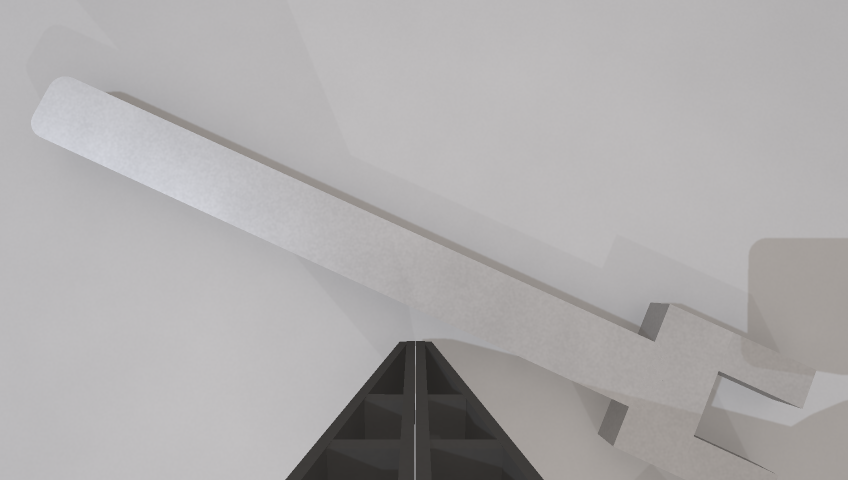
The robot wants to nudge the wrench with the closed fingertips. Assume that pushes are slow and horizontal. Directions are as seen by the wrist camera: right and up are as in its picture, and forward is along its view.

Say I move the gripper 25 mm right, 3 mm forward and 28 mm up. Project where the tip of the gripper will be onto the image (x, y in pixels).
(517, 248)

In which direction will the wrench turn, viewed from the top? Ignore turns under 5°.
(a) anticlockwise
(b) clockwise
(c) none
a

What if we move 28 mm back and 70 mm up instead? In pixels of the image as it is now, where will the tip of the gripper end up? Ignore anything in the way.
(412, 7)
